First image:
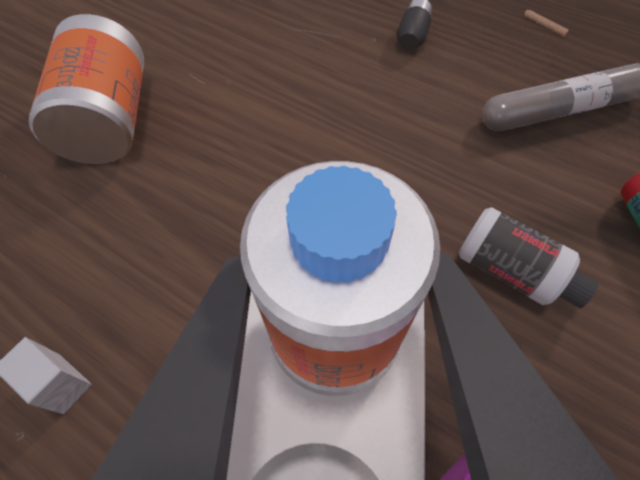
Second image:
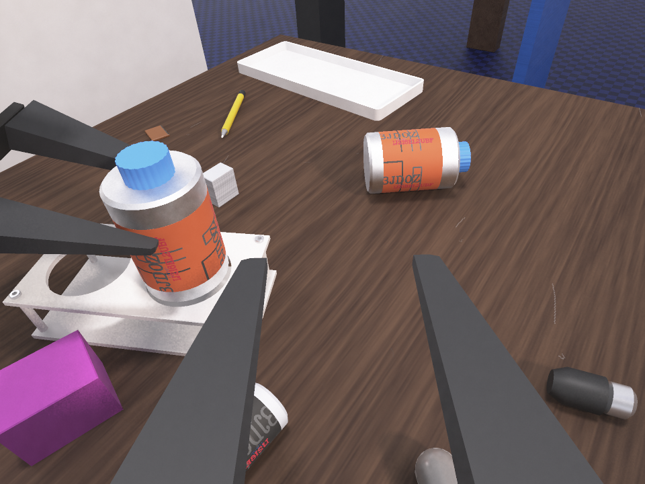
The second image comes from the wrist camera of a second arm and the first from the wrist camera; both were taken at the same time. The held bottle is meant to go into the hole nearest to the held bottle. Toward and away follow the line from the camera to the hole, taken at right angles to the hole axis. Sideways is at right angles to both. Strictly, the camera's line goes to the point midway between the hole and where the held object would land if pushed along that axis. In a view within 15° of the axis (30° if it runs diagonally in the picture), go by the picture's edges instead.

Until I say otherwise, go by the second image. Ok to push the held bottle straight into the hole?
Yes. It's lined up and straight, so slide it straight in.
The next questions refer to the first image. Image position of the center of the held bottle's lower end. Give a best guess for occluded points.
(335, 325)
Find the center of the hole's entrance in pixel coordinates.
(335, 327)
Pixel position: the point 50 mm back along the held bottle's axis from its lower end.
(338, 271)
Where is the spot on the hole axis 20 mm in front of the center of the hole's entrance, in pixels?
(335, 309)
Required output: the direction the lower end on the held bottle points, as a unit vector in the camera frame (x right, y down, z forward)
[0.02, 0.48, 0.88]
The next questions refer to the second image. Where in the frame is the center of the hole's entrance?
(189, 273)
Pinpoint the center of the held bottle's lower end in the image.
(188, 271)
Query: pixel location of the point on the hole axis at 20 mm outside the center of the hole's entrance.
(180, 250)
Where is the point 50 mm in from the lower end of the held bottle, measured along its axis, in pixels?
(163, 208)
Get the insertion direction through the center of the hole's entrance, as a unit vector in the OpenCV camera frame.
[0.05, 0.73, 0.69]
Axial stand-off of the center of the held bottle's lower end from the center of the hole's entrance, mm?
1.6 mm
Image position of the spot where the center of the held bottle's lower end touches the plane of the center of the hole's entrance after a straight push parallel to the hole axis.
(188, 273)
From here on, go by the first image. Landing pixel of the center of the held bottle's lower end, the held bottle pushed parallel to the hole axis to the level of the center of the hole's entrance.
(335, 327)
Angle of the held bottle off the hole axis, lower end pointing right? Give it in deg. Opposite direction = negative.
0
